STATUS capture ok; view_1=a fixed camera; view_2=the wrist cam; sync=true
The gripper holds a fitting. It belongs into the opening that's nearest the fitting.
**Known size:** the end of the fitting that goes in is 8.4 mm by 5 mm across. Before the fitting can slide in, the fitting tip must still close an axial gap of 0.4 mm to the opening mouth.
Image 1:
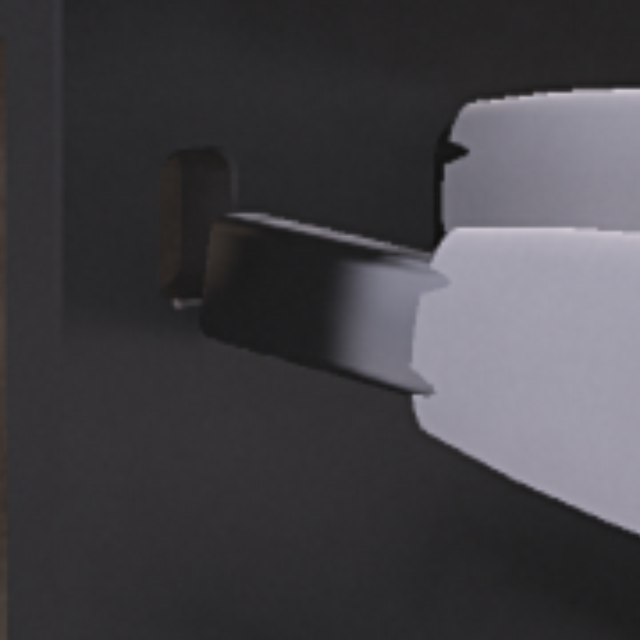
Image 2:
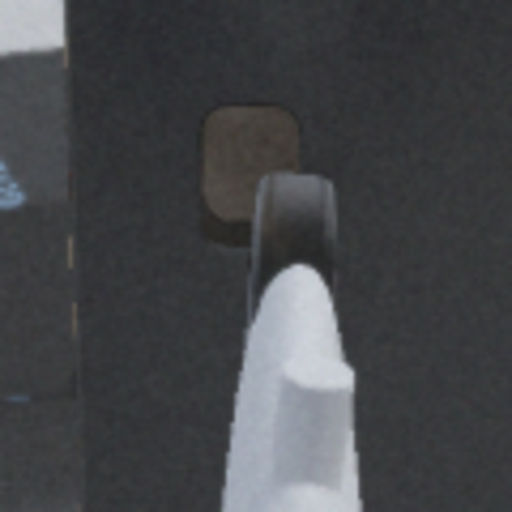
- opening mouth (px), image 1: (198, 226)
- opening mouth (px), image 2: (251, 179)
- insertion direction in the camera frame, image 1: [-0.52, -0.10, 0.85]
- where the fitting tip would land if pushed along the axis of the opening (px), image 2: (291, 229)

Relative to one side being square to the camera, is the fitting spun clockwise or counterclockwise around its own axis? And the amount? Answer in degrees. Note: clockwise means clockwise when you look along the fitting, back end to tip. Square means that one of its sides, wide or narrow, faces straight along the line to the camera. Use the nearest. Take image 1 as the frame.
10° counterclockwise
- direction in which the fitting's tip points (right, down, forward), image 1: [-0.52, -0.16, 0.84]
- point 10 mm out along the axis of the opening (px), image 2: (250, 234)

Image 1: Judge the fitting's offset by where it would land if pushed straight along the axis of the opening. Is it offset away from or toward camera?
Away

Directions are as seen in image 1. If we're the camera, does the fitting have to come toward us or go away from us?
toward us
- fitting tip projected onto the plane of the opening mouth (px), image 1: (228, 275)
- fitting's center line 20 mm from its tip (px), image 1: (457, 334)
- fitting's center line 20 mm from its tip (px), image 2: (290, 367)
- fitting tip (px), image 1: (232, 276)
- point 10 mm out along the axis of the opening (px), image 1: (307, 243)
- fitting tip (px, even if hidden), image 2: (291, 231)
